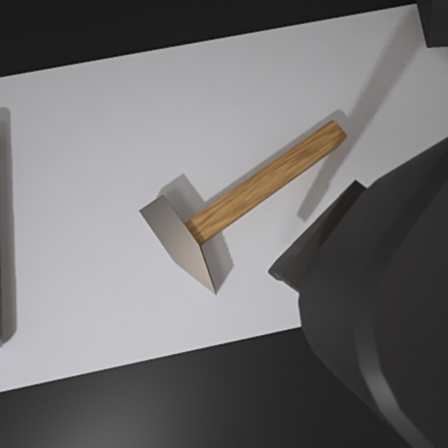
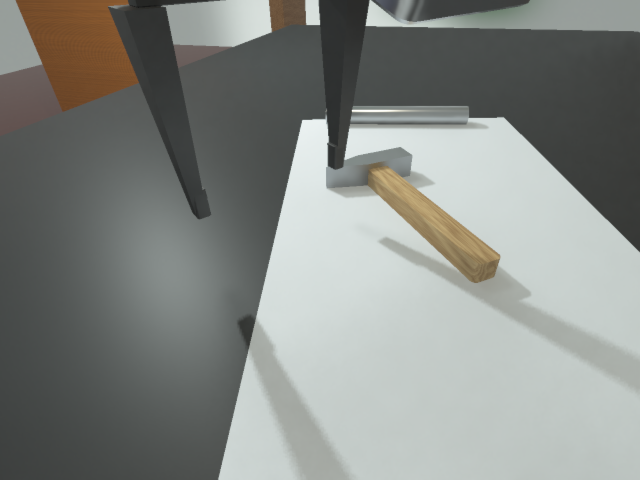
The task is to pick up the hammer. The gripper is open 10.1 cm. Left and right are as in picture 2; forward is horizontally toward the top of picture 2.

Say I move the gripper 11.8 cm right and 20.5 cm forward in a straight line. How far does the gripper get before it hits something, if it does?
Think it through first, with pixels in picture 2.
Path of the gripper's tip: [275, 188] to [395, 98]
Height above the table: 4.3 cm to 4.3 cm
Nothing is in the way.
Answer: All the way
